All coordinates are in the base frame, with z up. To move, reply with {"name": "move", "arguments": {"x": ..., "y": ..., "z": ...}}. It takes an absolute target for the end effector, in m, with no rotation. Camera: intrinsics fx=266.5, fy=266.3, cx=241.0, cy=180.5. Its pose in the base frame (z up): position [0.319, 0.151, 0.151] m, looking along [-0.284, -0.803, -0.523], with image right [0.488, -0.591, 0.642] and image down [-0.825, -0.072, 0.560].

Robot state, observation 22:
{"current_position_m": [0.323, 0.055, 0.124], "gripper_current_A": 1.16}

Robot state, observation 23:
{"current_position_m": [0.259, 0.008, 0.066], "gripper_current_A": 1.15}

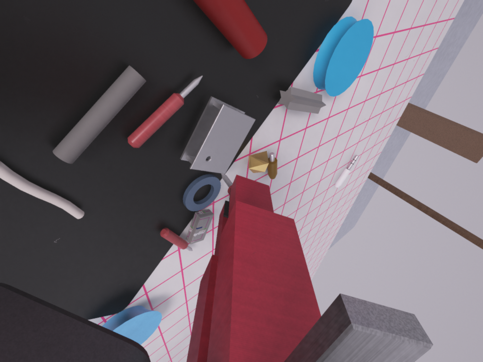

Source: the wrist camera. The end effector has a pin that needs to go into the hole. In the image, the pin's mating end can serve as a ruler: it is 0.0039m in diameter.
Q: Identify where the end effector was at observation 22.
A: [0.323, 0.055, 0.124]
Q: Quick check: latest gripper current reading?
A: 1.15 A
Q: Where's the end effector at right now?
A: [0.259, 0.008, 0.066]
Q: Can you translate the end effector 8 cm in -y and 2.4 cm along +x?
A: {"name": "move", "arguments": {"x": 0.283, "y": -0.072, "z": 0.066}}
